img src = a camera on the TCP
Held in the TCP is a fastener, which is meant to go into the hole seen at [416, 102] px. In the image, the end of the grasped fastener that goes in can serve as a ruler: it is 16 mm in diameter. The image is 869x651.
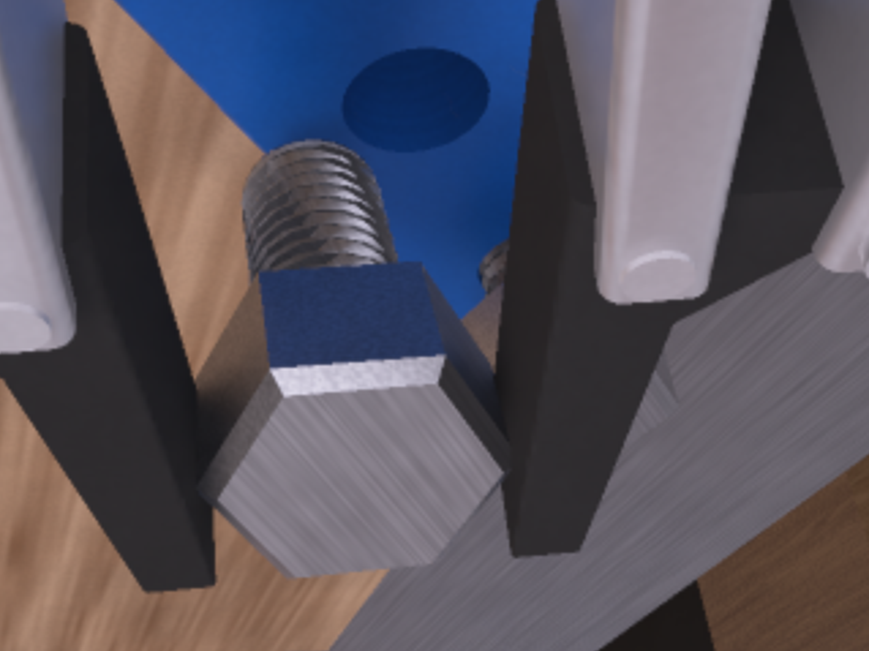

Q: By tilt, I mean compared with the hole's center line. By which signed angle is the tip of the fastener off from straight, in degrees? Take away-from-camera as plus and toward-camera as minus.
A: +20°

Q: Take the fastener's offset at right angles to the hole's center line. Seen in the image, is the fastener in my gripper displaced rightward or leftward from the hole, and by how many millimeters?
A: Leftward, 13.4 mm

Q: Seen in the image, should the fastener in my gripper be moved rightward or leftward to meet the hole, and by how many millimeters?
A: Rightward, 13.4 mm

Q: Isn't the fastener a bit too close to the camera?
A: No

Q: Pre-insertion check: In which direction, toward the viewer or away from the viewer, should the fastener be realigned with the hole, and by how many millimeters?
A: Toward the viewer, 5.7 mm

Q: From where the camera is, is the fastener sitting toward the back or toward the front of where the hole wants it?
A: back

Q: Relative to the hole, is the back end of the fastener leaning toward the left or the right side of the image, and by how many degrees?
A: Toward the right side, 2 degrees
